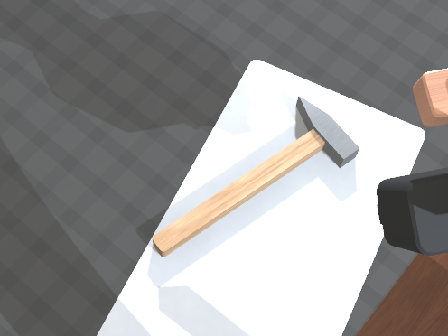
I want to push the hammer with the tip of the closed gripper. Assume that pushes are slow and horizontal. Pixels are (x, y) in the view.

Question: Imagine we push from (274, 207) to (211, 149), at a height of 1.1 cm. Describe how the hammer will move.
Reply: It slides, and turns clockwise by about 35° (seen from above).
